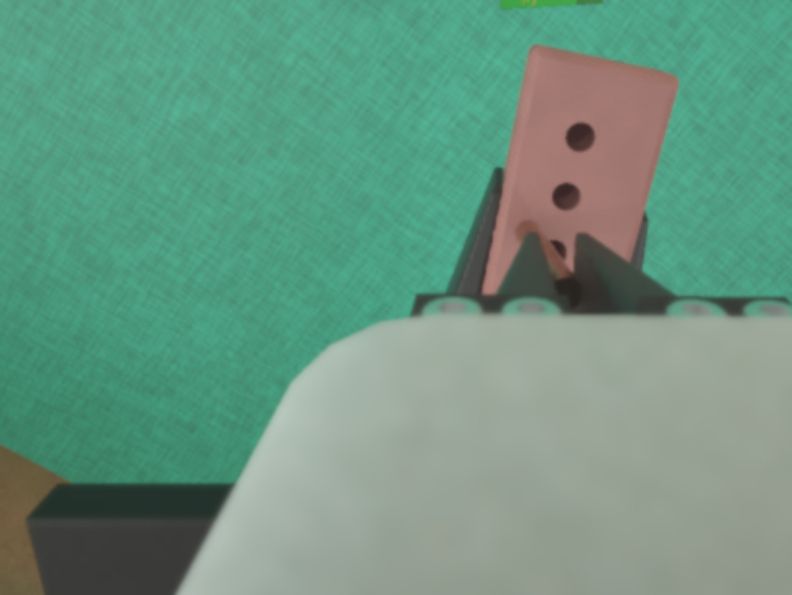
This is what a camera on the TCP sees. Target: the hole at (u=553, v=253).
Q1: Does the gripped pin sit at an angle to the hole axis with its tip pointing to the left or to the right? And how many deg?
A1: Left, 6.0°
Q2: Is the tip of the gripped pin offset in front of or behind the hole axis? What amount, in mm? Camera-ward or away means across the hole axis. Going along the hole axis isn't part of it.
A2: In front, 7.2 mm
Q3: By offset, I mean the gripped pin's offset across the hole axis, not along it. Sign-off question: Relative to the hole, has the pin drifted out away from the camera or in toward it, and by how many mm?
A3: In toward the camera, 7.2 mm
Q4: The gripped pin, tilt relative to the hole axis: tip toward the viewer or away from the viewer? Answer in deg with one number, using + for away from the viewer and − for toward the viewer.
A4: +3.7
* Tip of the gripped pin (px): (527, 232)
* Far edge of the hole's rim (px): (555, 266)
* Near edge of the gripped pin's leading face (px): (524, 220)
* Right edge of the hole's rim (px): (567, 250)
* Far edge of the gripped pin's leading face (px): (529, 244)
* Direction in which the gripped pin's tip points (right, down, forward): [-0.11, -0.26, 0.96]
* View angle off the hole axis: 19.5°
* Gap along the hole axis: 1.9 mm
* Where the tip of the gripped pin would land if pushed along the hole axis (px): (527, 230)
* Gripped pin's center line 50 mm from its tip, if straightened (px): (539, 316)
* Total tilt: 7.0°
